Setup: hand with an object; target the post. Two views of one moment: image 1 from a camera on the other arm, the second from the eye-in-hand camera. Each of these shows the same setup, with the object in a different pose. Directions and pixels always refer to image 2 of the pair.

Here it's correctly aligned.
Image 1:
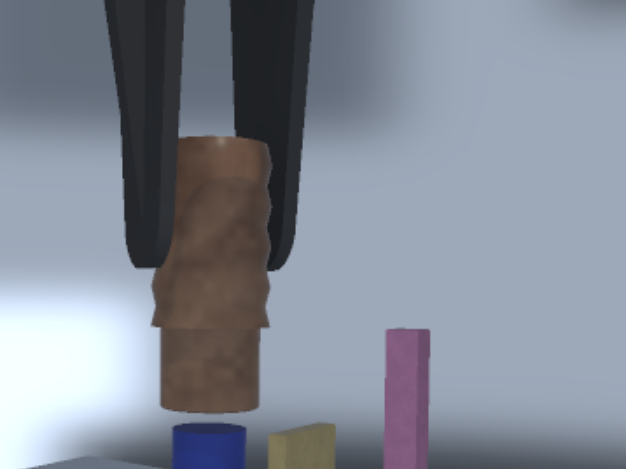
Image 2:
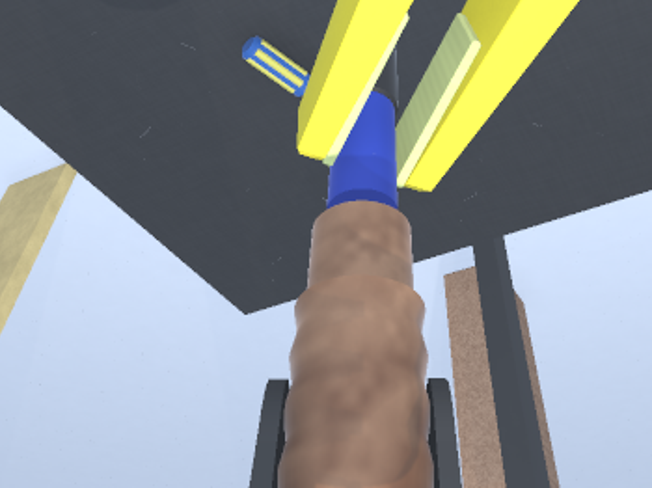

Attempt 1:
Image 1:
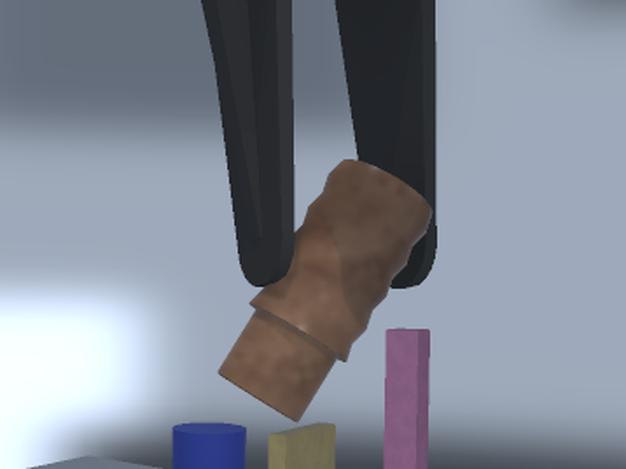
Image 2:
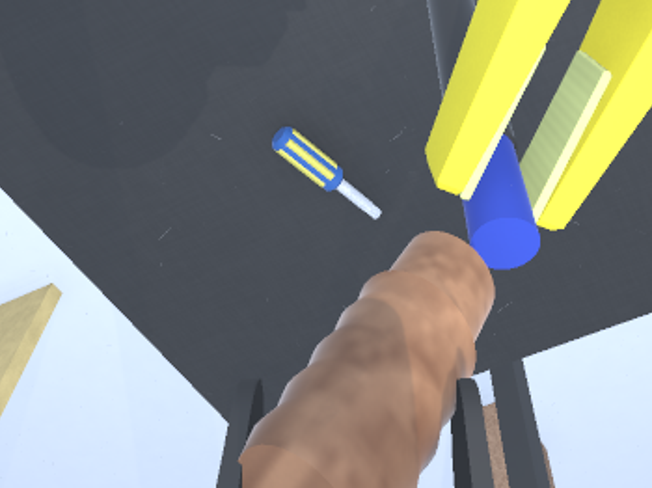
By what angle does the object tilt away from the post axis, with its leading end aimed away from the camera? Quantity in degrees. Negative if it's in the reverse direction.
17

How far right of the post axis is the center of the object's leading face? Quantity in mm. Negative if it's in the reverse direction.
-11

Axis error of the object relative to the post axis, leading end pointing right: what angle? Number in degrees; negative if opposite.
27

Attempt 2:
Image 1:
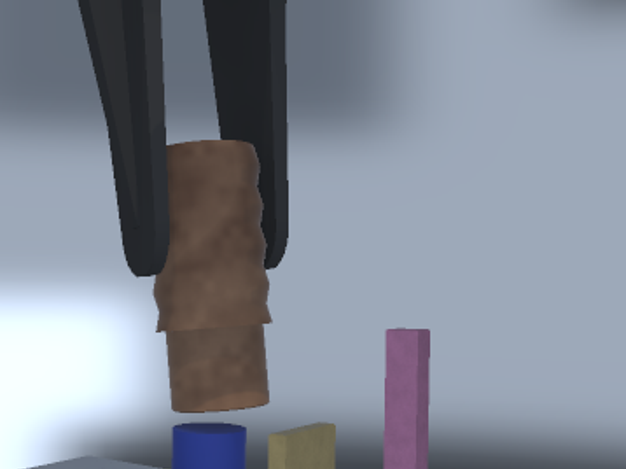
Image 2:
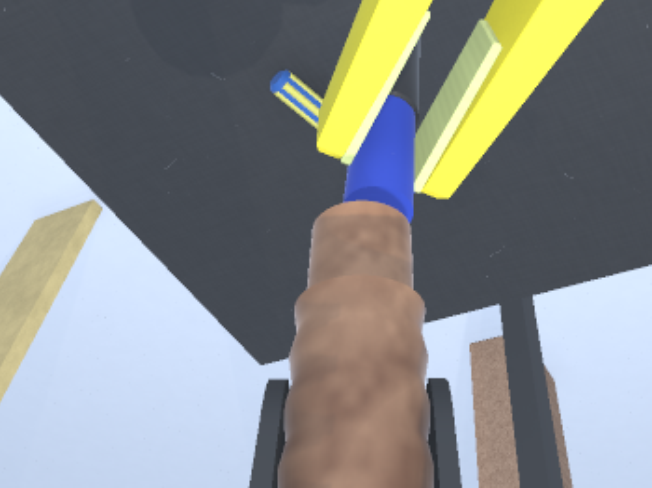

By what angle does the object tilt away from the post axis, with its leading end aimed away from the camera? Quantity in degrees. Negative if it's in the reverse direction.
-4

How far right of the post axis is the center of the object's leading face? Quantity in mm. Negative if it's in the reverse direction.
-2

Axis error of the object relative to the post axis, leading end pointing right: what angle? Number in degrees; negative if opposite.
-4

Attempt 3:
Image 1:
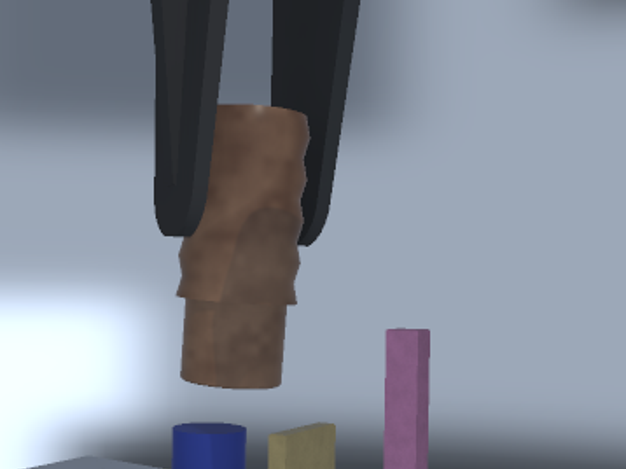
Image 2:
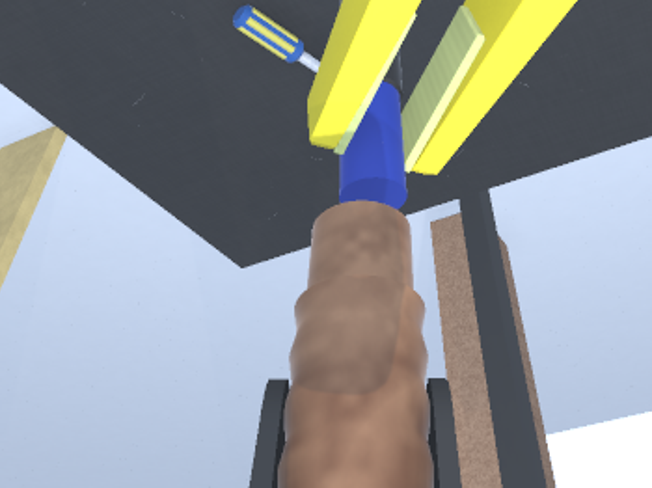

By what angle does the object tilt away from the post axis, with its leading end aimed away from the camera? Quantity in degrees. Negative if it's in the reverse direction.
4

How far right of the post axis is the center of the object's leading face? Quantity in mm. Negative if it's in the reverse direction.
-2

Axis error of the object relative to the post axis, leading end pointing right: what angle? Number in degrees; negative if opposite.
2

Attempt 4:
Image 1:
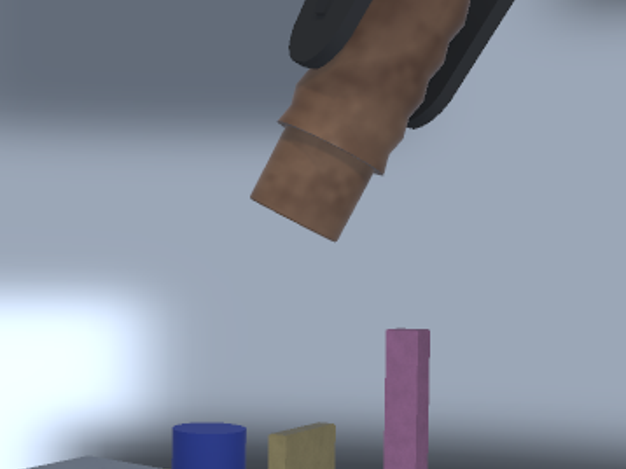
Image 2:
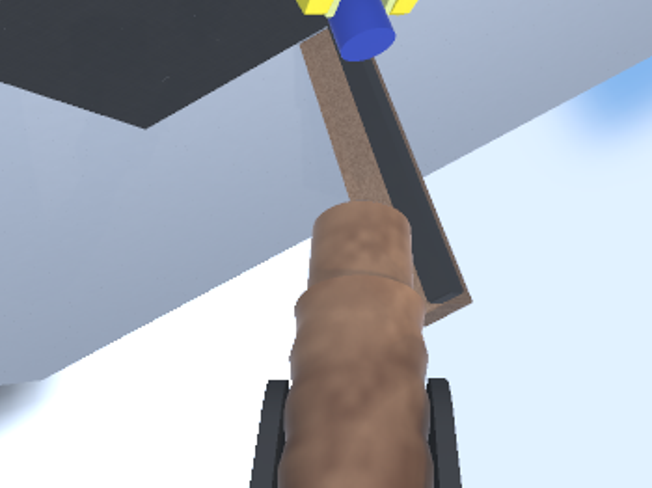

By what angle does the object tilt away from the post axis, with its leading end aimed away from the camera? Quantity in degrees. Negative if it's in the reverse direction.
23

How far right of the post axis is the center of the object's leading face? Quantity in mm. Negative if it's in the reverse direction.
-13

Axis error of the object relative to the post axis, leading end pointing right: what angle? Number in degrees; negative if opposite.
16

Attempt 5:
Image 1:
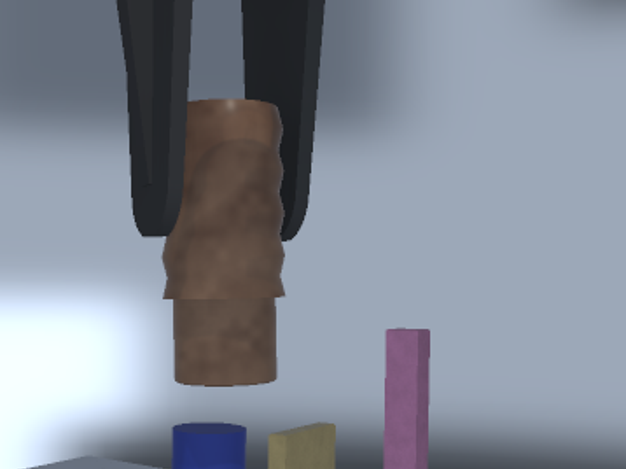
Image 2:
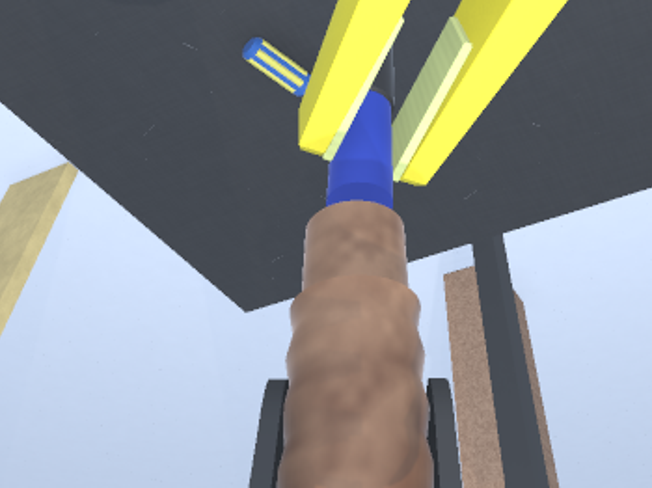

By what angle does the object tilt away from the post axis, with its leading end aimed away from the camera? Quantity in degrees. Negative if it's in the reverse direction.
0

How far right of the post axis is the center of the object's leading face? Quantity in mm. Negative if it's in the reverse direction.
-1

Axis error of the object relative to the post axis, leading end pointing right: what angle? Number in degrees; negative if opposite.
-2
